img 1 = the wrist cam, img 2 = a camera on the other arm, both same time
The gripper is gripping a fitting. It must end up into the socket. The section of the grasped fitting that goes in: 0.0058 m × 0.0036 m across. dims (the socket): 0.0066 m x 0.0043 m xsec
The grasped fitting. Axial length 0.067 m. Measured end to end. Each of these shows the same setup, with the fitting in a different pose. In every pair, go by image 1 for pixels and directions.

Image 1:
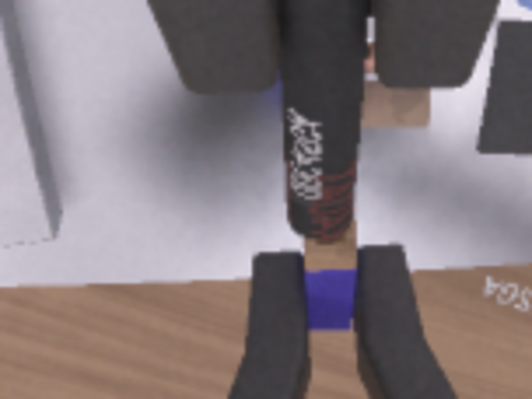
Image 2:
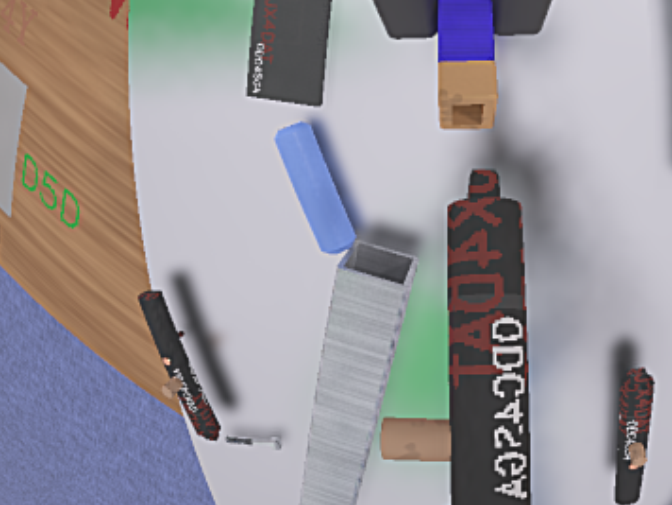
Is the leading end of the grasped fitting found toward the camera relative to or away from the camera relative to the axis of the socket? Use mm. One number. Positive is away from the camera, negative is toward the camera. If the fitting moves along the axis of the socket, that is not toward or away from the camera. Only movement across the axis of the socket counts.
-3.4
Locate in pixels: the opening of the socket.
(329, 224)
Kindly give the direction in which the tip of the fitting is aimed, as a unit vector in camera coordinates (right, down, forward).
[0.01, 0.42, 0.91]

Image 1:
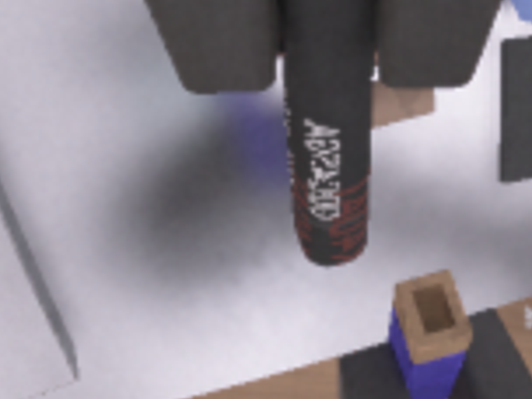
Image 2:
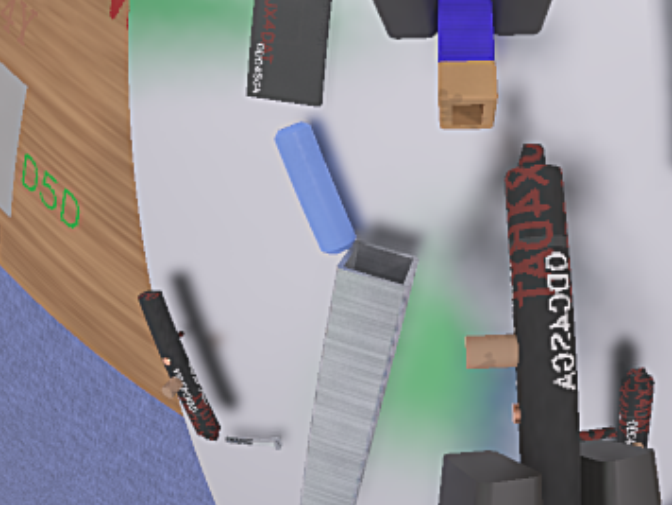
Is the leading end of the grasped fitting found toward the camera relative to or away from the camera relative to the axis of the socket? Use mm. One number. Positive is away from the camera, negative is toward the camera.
+7.8
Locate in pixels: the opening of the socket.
(433, 308)
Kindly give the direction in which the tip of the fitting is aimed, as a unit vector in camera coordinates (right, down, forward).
[0.03, 0.50, 0.86]

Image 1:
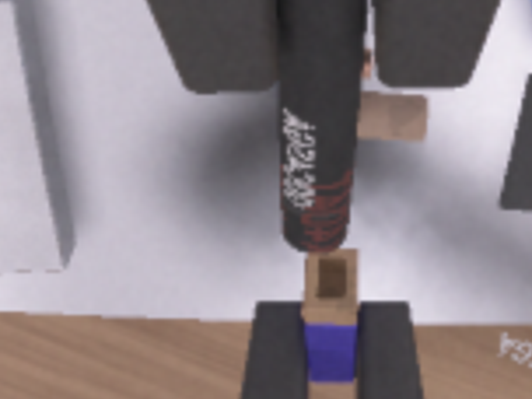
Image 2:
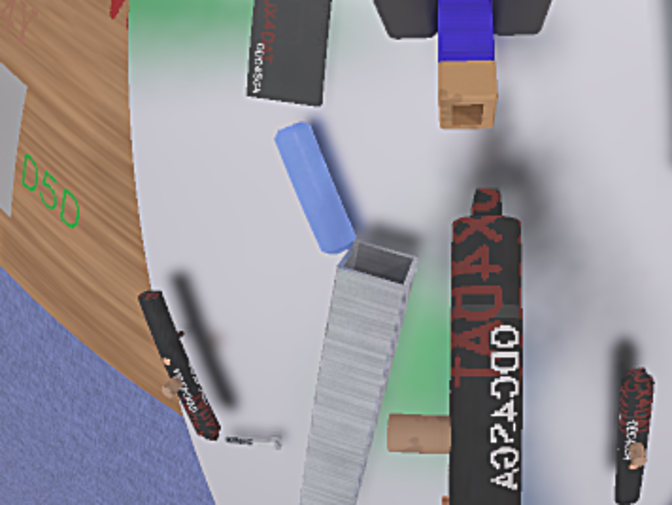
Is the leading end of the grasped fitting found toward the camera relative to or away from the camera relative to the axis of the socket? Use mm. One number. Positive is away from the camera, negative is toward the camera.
+2.5
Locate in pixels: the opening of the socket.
(331, 278)
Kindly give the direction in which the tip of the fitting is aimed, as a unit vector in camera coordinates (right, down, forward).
[0.00, 0.46, 0.89]
